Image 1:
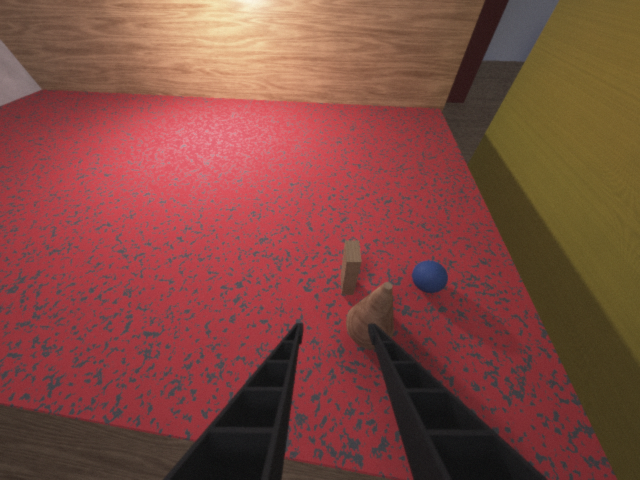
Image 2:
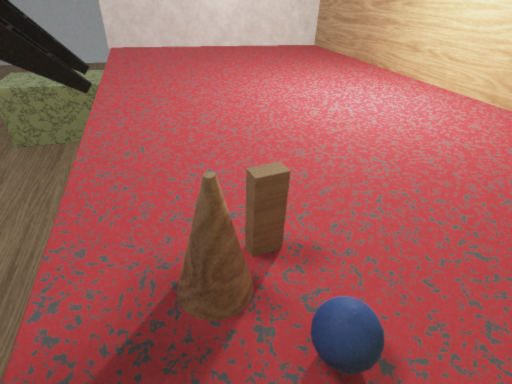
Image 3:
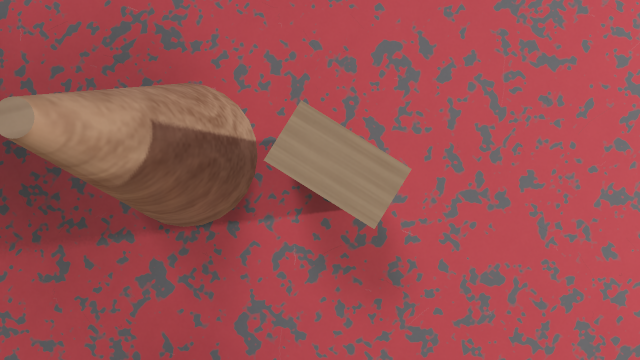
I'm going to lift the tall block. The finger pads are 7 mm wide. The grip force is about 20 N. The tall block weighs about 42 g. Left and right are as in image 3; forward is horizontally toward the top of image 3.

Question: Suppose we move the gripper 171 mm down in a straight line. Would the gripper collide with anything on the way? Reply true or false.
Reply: false
